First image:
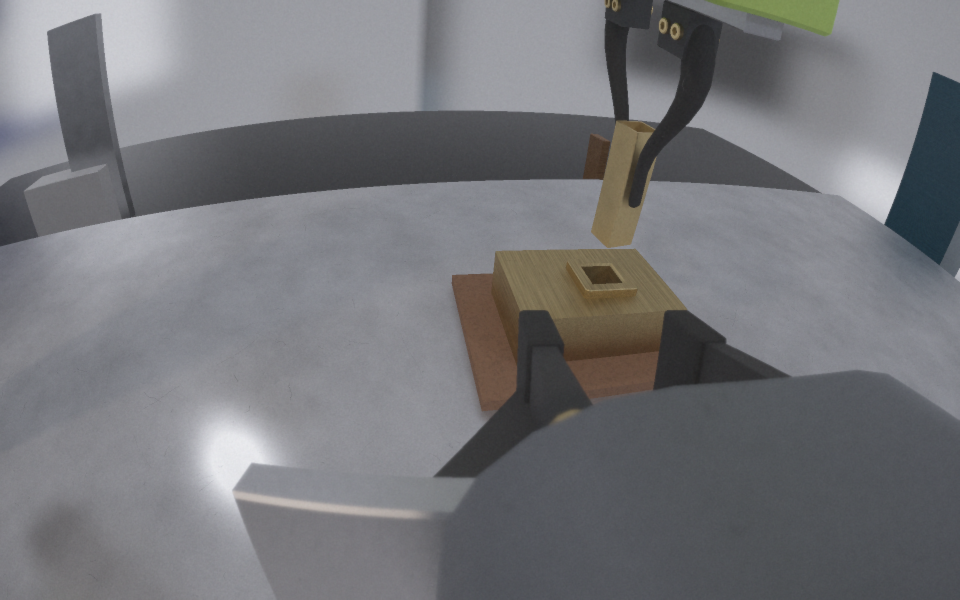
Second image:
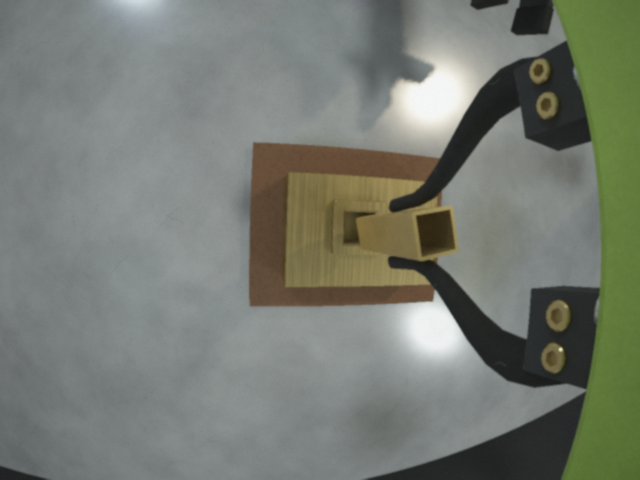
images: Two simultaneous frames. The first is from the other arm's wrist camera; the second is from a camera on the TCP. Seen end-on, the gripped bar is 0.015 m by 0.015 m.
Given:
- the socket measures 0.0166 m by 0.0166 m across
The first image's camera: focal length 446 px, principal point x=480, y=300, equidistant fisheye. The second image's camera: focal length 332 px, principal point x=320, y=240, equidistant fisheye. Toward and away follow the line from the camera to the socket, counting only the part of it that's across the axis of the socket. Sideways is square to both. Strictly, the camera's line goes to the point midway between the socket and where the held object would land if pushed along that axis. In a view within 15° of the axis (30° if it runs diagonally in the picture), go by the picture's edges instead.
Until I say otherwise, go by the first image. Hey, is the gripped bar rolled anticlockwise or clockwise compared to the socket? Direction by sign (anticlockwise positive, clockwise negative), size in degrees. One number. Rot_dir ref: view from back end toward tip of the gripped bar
+11
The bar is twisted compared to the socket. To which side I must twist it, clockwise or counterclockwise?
Clockwise
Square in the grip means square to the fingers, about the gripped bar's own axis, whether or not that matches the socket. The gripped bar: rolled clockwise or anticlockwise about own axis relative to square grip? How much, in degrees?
13 deg anticlockwise
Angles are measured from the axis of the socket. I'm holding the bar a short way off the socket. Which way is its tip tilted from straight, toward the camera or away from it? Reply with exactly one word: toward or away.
away
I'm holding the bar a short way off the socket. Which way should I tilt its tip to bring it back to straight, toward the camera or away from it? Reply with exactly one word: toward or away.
toward
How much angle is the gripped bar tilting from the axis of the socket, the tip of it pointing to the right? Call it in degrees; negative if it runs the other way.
-2
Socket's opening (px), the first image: x=602, y=273
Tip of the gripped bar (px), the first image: x=611, y=237
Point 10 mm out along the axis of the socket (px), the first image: x=606, y=255
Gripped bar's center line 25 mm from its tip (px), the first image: x=623, y=191
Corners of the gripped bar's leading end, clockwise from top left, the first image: x=589, y=231, x=614, y=227, x=632, y=244, x=607, y=248
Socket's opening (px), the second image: x=360, y=228
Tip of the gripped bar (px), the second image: x=373, y=231
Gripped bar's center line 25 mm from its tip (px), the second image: x=395, y=231
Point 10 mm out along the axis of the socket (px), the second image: x=366, y=229
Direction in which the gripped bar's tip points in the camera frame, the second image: [-0.19, -0.03, 0.98]
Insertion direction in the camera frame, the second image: [-0.18, -0.11, 0.98]
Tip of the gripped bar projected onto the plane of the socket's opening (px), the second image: x=360, y=227
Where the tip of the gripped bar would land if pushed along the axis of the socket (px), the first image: x=602, y=273
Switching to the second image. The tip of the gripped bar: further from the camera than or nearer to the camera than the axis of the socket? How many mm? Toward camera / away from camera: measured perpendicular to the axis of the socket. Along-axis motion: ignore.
0.0 mm
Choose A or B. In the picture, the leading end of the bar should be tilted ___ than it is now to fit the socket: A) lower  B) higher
B
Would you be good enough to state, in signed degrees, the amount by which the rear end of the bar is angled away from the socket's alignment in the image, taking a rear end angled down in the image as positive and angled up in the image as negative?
-5°
